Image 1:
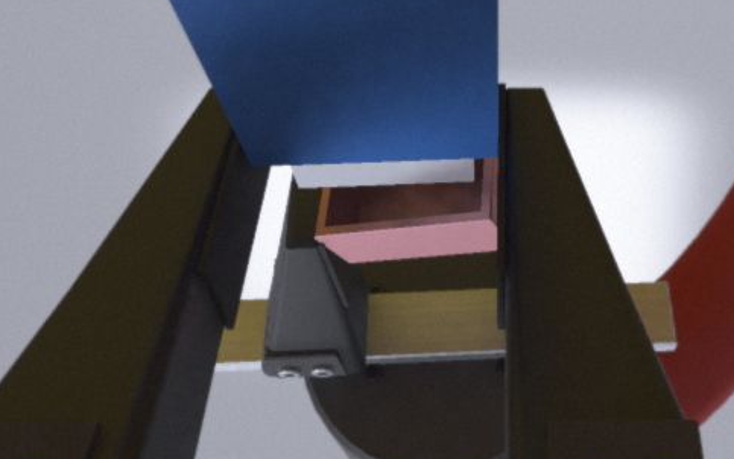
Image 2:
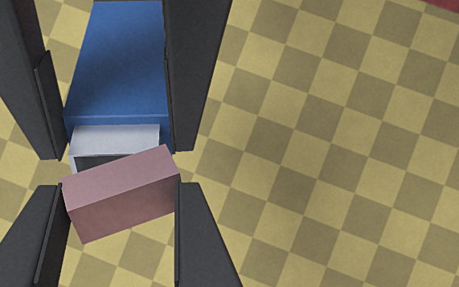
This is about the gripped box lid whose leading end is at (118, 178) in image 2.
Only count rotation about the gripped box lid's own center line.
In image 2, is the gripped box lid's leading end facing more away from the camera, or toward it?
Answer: Away

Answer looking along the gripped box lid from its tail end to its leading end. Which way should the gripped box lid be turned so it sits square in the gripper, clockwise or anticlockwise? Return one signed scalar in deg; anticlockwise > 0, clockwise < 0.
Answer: -5

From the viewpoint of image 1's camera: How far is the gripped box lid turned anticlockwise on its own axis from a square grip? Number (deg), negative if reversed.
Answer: -5
